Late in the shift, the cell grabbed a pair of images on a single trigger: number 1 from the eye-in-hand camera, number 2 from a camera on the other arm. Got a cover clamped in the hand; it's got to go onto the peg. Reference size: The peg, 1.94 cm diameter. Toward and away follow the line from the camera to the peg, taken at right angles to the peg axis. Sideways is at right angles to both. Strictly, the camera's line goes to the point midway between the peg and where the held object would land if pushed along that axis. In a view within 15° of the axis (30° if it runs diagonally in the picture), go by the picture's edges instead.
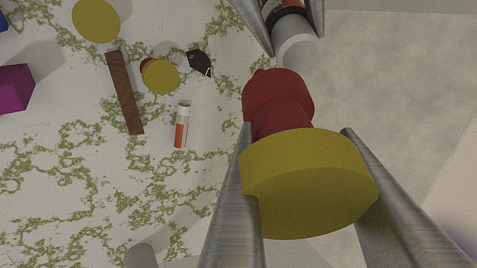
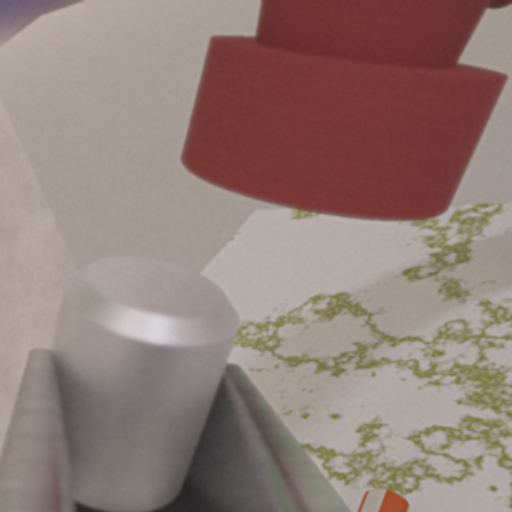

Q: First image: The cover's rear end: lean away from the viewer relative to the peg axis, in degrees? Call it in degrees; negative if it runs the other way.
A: 2
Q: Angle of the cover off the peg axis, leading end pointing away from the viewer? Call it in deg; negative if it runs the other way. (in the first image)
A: -2
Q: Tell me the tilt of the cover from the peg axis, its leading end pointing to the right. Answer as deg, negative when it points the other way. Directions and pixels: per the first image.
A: -1
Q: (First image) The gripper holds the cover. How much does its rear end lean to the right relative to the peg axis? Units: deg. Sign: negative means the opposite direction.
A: 1
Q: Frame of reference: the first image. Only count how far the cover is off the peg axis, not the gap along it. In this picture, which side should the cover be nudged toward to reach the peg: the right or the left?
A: It should be nudged toward the right.
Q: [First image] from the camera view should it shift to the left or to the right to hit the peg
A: to the right
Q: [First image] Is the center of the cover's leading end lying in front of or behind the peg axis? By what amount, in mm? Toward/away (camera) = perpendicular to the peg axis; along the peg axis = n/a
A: behind, 5.5 mm
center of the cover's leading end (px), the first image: (273, 96)
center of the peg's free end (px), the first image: (301, 58)
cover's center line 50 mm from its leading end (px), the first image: (301, 205)
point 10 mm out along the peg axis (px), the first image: (306, 70)
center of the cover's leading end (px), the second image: (306, 180)
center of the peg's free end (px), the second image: (155, 285)
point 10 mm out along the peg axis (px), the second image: (180, 195)
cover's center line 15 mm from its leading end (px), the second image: (359, 27)
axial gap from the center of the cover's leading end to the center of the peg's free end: 11.4 mm
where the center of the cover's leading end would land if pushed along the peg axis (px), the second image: (270, 276)
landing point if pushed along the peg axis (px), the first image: (270, 81)
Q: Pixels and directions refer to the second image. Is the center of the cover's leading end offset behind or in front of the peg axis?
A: behind
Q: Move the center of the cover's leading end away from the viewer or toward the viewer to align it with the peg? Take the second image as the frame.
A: toward
